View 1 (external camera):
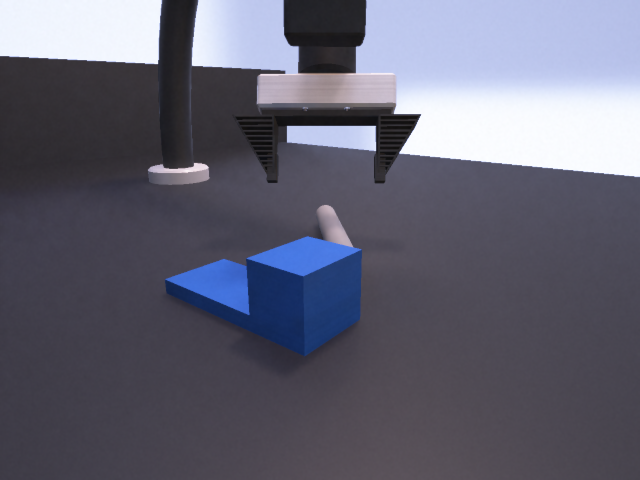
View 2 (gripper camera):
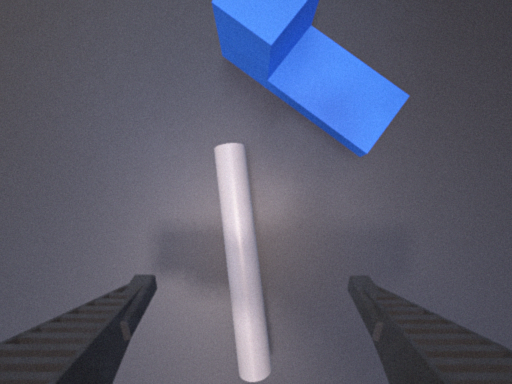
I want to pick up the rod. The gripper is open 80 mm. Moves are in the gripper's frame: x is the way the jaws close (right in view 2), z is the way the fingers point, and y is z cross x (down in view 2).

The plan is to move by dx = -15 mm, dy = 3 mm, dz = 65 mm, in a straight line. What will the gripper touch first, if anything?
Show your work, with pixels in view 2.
Path of the gripper's tip: (252, 282) to (232, 218)
Height above the table: 53 mm to -7 mm
After 58 mm, a finger hits the table at (161, 228).
Answer: The table
